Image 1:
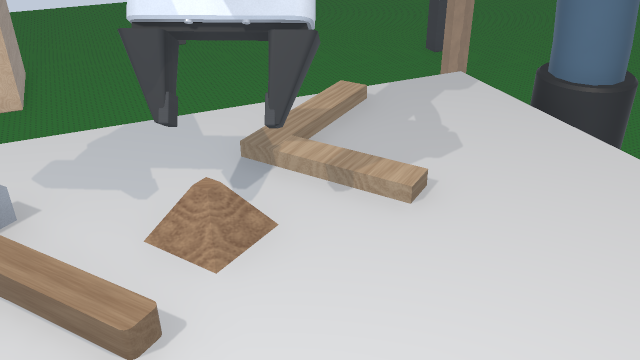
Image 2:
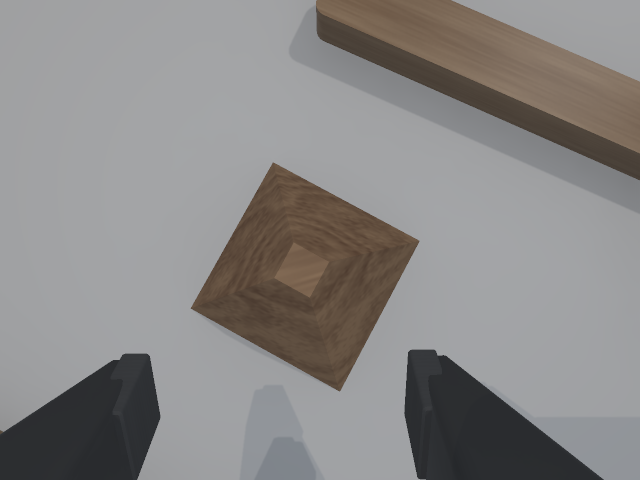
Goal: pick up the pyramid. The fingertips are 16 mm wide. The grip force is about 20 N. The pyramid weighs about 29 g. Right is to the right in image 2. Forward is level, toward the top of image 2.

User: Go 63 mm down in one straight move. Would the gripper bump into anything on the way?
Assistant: Yes
